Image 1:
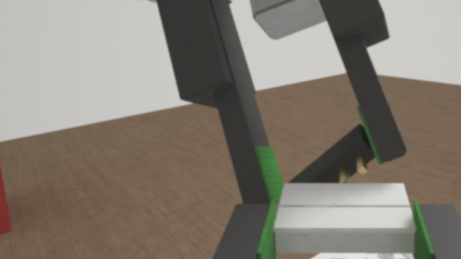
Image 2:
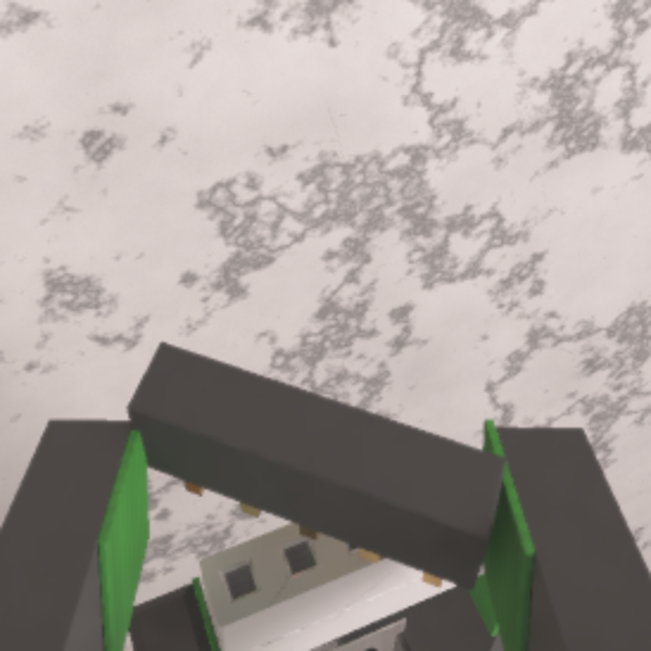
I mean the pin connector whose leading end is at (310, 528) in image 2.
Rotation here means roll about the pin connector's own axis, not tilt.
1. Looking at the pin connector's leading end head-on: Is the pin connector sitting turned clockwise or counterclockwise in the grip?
counterclockwise
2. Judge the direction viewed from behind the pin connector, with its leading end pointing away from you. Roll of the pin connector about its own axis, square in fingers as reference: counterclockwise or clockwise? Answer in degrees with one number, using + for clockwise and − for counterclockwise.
19
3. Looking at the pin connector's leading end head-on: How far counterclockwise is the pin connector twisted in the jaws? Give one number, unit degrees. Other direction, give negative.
19
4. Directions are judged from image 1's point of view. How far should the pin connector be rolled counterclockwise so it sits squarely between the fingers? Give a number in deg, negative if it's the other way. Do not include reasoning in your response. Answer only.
-19
